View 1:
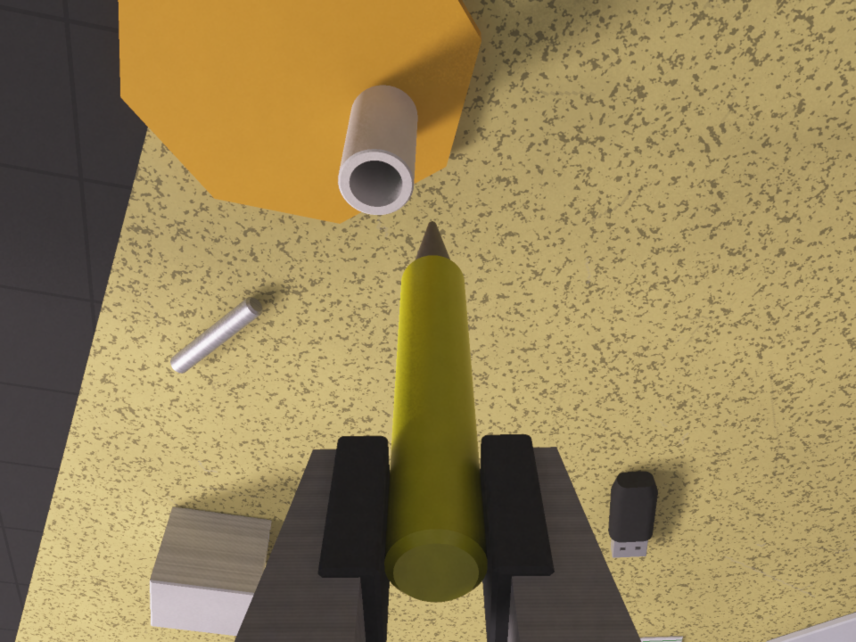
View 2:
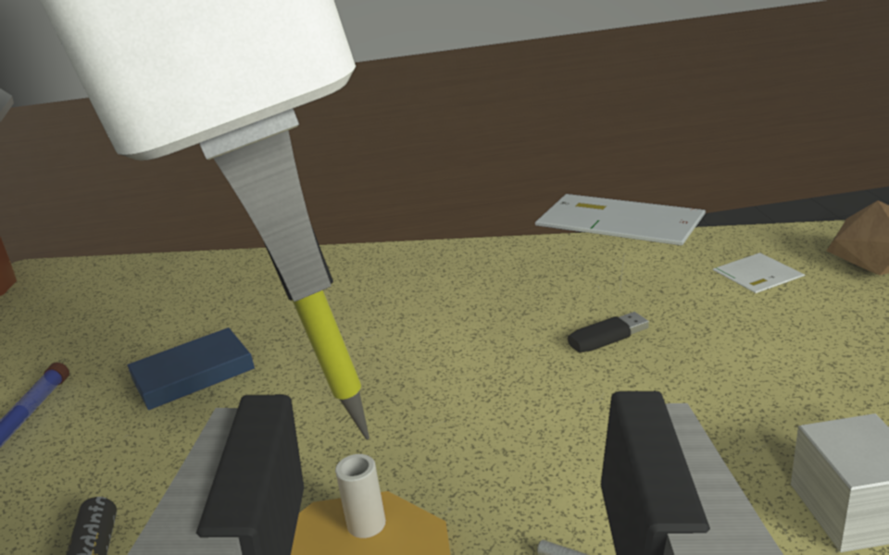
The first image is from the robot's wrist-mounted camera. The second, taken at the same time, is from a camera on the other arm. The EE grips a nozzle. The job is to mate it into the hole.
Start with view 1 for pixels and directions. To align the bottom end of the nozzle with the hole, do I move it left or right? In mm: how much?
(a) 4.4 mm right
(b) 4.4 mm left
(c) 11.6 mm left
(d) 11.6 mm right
c
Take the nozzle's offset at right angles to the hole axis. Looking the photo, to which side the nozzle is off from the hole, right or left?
Right
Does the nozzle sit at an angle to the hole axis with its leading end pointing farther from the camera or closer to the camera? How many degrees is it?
farther, 10°
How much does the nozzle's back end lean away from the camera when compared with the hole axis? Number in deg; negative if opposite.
-10
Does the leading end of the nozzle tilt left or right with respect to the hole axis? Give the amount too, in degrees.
0°
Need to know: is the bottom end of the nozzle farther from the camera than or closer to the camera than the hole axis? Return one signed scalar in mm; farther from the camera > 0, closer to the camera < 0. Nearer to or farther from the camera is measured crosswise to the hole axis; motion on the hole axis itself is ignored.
+6.9
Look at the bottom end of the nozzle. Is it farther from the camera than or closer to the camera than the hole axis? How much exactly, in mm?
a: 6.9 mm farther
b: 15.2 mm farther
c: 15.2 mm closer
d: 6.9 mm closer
a
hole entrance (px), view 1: [376, 184]
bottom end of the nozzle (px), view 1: [432, 225]
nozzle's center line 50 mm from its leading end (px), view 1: [433, 369]
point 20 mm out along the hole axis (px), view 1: [368, 244]
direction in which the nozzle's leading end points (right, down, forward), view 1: [0.00, -0.52, 0.85]
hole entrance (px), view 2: [355, 466]
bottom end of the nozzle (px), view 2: [367, 438]
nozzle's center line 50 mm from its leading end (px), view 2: [323, 332]
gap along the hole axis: 2.4 mm
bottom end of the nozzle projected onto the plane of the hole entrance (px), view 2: [368, 443]
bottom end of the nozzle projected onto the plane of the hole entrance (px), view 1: [432, 218]
